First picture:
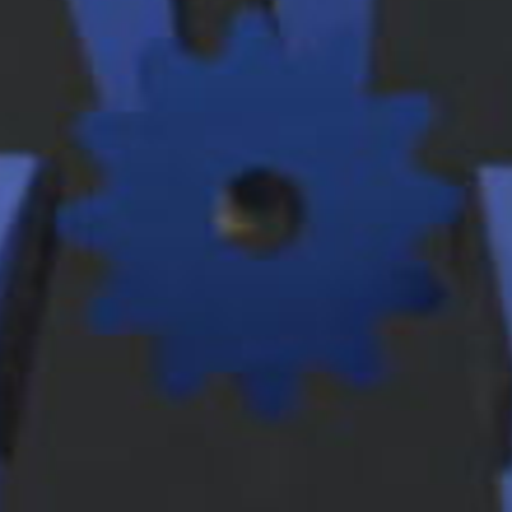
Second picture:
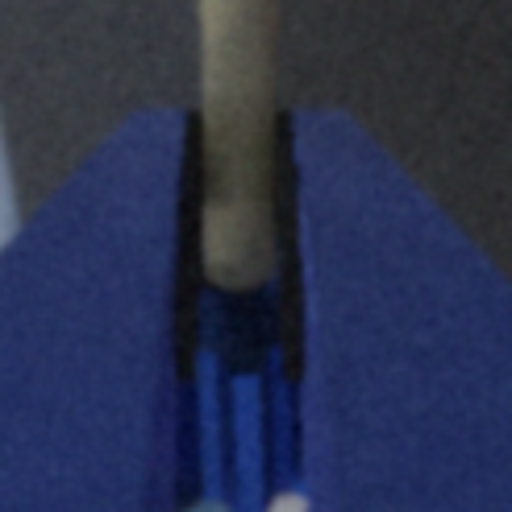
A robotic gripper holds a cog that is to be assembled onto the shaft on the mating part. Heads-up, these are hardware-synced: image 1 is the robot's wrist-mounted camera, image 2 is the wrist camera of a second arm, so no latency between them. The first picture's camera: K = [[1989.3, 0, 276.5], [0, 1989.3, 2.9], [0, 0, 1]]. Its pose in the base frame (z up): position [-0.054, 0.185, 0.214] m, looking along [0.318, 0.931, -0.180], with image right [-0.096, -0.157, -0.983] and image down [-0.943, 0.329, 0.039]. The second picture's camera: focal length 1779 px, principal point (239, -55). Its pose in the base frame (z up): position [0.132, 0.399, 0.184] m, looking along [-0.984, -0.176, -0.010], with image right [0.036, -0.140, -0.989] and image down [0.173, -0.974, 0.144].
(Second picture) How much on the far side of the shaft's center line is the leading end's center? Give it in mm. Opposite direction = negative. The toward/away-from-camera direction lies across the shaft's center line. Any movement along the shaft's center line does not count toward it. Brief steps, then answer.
Leading end at (234, 274), shaft at (239, 280)
Gap along the axis ≈ 0.7 mm
Pushed straight on, it lands at (234, 267)
Its miss has a component of 13.1 px away from the camera
Scale that way ≈ 6.16 px/mm
Offset = 13.1 / 6.16 = 2.1 mm
=> 2.1
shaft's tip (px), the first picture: (249, 188)
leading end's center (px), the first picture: (247, 214)
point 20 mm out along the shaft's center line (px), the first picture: (258, 181)
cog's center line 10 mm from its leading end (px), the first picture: (256, 213)
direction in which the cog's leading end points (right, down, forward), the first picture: [-0.08, 0.12, 0.99]
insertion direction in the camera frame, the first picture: [-0.04, 0.12, 0.99]
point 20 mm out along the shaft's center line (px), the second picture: (239, 466)
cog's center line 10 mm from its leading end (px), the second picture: (238, 367)
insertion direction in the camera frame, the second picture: [0.00, -0.93, -0.37]
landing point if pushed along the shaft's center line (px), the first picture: (247, 215)
